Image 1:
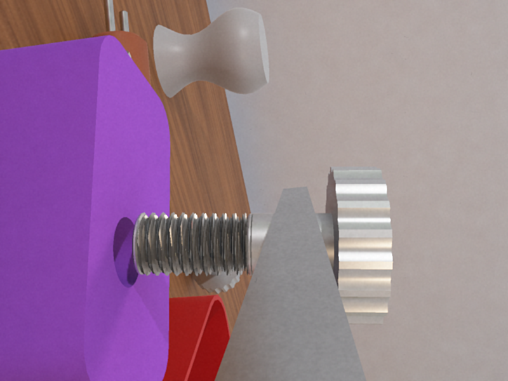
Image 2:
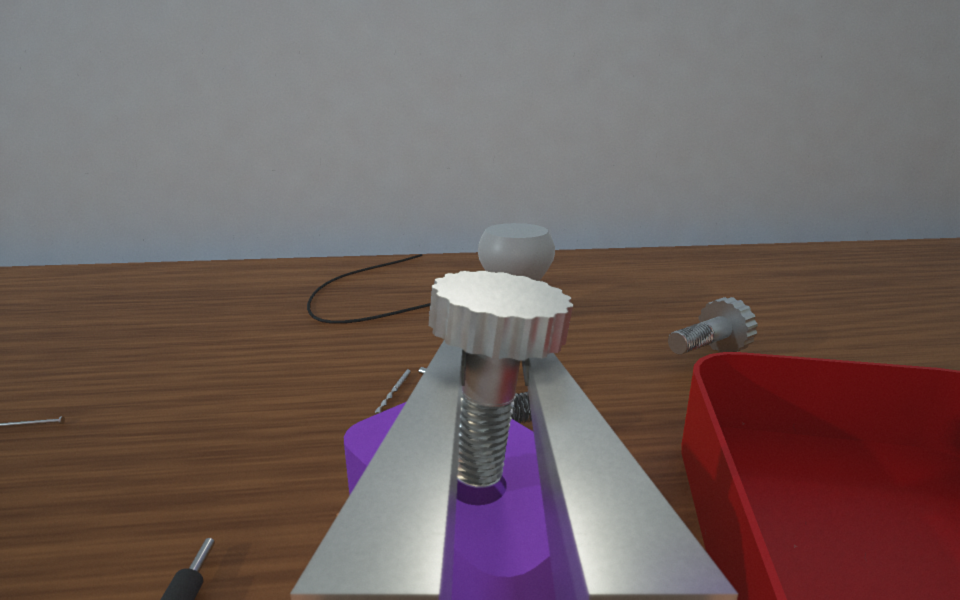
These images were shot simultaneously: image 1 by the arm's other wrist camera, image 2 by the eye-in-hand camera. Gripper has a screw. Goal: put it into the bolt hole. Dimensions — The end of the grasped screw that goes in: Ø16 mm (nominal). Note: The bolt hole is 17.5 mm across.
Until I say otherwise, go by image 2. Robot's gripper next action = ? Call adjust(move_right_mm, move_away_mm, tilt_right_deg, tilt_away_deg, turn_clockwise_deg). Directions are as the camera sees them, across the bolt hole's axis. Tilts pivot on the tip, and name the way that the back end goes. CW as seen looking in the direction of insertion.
adjust(0.4, -2.5, -7, -2, 0)
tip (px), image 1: [140, 243]
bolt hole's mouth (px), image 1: [127, 252]
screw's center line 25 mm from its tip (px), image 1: [239, 244]
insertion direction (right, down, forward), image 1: [-0.99, 0.09, 0.14]
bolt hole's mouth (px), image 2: [478, 484]
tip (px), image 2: [476, 472]
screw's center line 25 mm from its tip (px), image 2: [487, 401]
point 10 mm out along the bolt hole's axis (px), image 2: [477, 457]
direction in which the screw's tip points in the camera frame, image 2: [-0.12, 0.94, 0.32]
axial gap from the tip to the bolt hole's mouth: 2.7 mm
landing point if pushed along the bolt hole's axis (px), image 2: [476, 479]
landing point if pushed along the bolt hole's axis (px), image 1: [130, 244]
